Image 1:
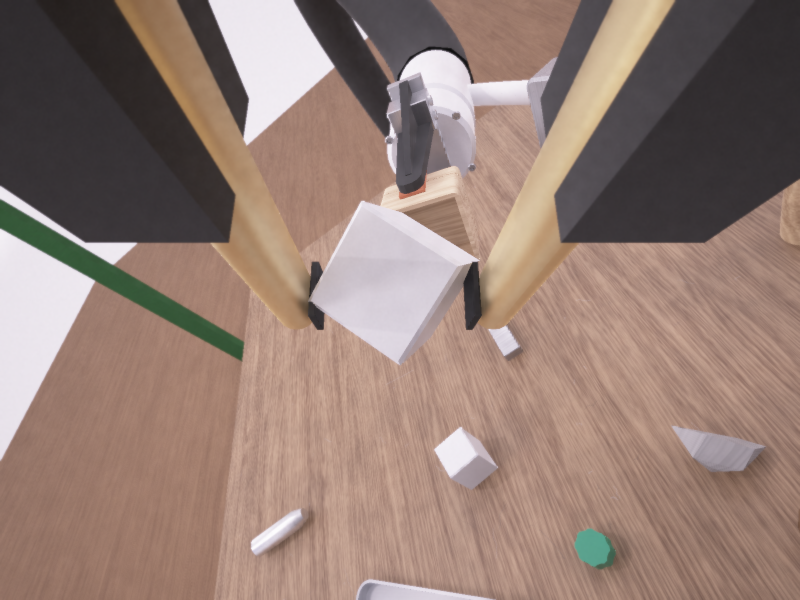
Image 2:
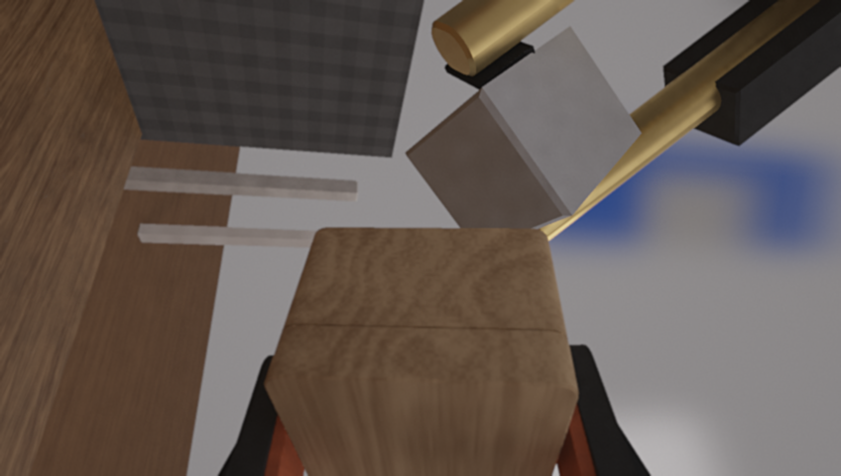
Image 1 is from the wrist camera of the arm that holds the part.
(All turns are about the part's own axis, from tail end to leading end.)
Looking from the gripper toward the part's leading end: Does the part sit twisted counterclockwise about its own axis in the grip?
no
